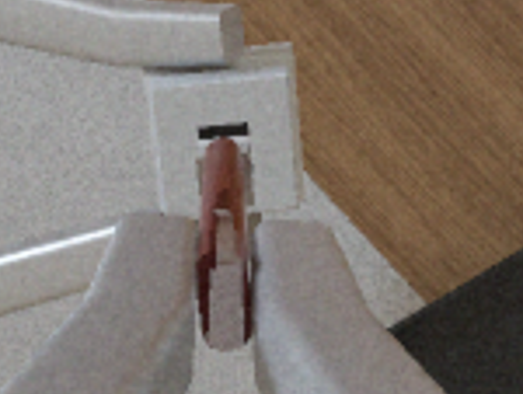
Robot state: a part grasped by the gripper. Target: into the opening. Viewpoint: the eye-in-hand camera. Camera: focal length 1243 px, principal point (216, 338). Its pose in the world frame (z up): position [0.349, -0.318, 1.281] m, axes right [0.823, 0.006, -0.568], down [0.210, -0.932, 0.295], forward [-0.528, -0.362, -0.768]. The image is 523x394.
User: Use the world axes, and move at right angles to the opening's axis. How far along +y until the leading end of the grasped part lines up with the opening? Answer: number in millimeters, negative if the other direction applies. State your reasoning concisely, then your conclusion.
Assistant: Move right ≈ 0.0 mm, along [0.83, 0.01, -0.56]
Move toward the bottom of the picture ≈ 3.8 mm, along [0.00, -1.00, 0.00]
y: 0.0 × 0.01 + 3.8 × -1.0 = -3.8 mm
So: -3.8
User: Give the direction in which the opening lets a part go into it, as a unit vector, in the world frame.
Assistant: [-0.56, 0.00, -0.83]
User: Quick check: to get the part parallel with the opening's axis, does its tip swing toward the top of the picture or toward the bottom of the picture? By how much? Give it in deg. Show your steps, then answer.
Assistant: Tip at (225, 162)
50 mm back along its center line: (224, 278)
If it were straight, that would be at (225, 277)
The difference has a component of 0.8 px toward the bottom of the picture
At about 9.55 px/mm, that's 0.8 / 9.55 = 0.1 mm
Its rear end leans asin(0.1 / 50) = 0° that way
So: 0°
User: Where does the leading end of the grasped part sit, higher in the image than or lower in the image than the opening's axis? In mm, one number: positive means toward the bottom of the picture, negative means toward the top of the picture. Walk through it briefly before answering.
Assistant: Tip at (225, 162), opening at (225, 149)
Gap along the axis ≈ 24.7 mm
Pushed straight in, it lands at (225, 125)
Its miss has a component of 24.3 px toward the top of the picture
Scale that way ≈ 6.35 px/mm
Offset = 24.3 / 6.35 = 3.8 mm
So: -3.8
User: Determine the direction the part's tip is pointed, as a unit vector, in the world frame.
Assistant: [-0.56, 0.00, -0.83]
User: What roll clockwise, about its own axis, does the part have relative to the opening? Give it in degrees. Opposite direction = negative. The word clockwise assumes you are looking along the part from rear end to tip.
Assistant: 0
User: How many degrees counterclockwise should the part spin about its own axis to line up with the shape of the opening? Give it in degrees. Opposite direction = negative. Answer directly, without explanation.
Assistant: 0
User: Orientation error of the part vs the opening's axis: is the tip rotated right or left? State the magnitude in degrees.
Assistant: 0°
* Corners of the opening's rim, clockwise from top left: (197, 127), (247, 122), (252, 171), (202, 176)
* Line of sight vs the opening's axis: 13°
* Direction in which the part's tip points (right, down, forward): [0.01, -0.36, 0.93]
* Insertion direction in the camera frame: [0.01, -0.36, 0.93]
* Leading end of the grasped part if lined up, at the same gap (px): (225, 189)
